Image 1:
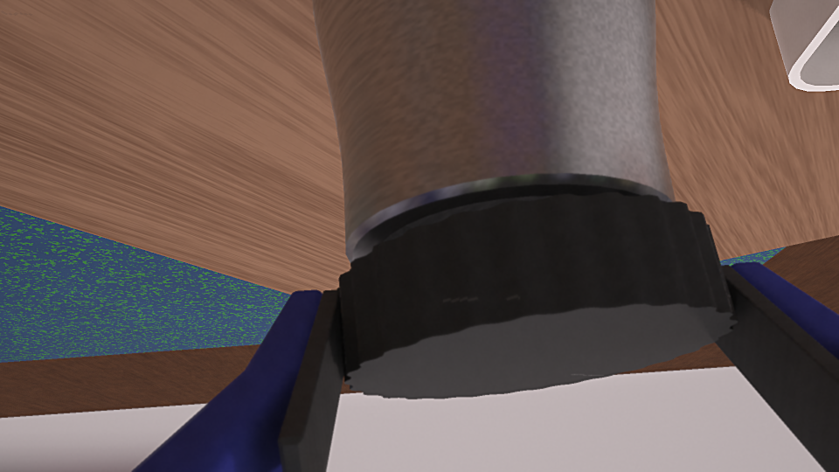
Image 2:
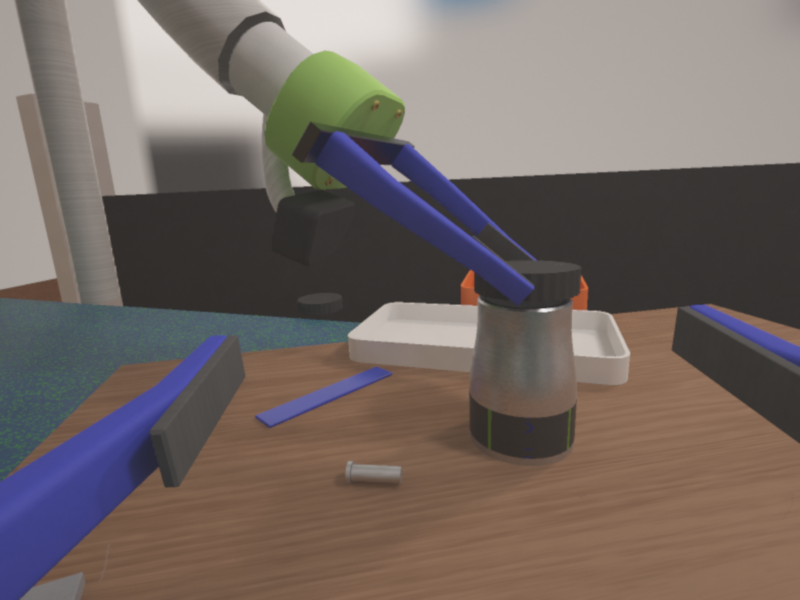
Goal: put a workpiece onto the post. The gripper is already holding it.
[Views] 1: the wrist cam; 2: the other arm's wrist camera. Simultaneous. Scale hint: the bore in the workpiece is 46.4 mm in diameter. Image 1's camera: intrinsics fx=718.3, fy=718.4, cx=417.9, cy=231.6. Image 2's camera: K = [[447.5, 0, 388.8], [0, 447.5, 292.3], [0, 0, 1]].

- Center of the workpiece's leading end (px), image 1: [519, 271]
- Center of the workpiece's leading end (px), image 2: [525, 291]
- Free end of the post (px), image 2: [523, 297]
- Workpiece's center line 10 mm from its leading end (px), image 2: [525, 271]

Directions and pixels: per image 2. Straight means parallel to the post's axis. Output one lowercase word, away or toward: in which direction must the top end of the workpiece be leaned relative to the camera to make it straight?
toward

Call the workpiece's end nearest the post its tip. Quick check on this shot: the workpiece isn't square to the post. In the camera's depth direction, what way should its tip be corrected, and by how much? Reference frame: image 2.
Away from the camera, 3°
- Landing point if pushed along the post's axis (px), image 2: [525, 297]
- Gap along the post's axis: 2.9 mm

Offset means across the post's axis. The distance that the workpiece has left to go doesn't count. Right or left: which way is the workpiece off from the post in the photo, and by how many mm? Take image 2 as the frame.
Right, 0.7 mm

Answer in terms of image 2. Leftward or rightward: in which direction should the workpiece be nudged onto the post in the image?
Leftward
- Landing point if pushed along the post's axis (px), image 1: [516, 251]
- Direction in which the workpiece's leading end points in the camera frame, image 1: [-0.12, -0.92, 0.37]
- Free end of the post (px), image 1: [509, 251]

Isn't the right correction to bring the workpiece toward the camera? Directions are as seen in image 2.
Yes

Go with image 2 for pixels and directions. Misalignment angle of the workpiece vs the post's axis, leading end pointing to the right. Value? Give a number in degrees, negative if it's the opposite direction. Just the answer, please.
0

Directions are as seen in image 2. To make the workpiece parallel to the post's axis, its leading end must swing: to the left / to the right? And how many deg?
0°
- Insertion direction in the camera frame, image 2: [0.05, 0.97, 0.24]

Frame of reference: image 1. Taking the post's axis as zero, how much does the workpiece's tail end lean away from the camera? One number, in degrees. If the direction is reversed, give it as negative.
0
